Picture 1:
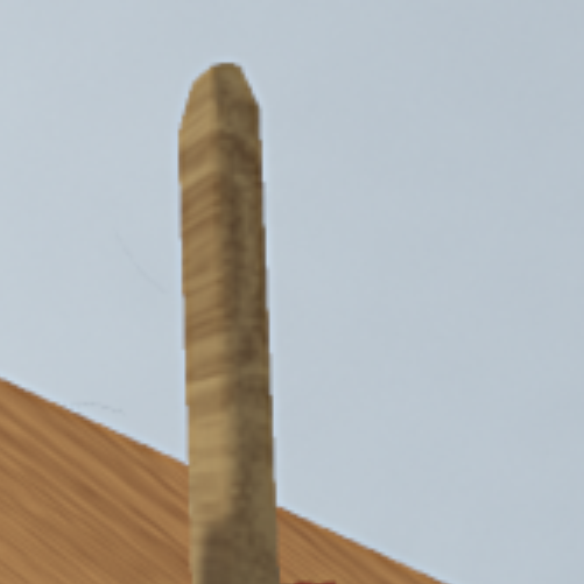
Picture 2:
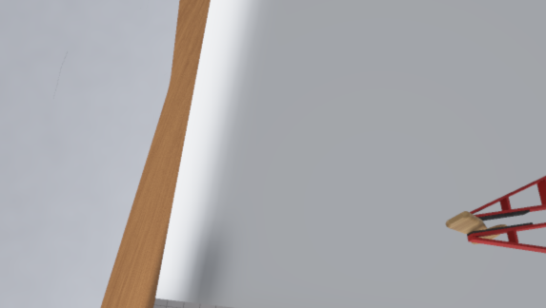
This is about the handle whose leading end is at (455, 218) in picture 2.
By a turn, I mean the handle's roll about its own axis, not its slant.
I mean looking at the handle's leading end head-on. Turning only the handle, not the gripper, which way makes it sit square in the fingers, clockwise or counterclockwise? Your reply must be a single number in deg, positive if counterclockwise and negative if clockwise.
-16
